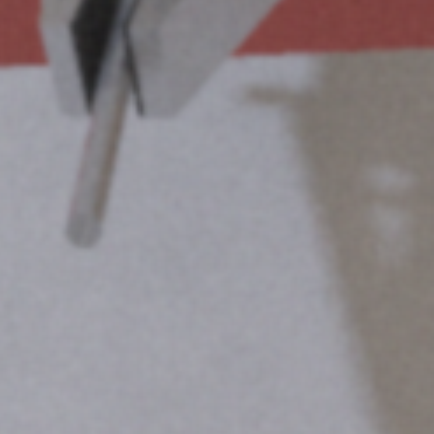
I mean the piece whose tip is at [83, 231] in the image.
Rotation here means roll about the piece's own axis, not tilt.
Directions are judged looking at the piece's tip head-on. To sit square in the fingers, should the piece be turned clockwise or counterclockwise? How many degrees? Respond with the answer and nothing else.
Counterclockwise, 22°
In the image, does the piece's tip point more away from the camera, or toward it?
Toward
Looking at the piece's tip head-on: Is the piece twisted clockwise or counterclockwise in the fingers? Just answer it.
Clockwise
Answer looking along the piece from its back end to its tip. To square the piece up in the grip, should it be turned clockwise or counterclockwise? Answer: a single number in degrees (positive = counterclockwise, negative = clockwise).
-22
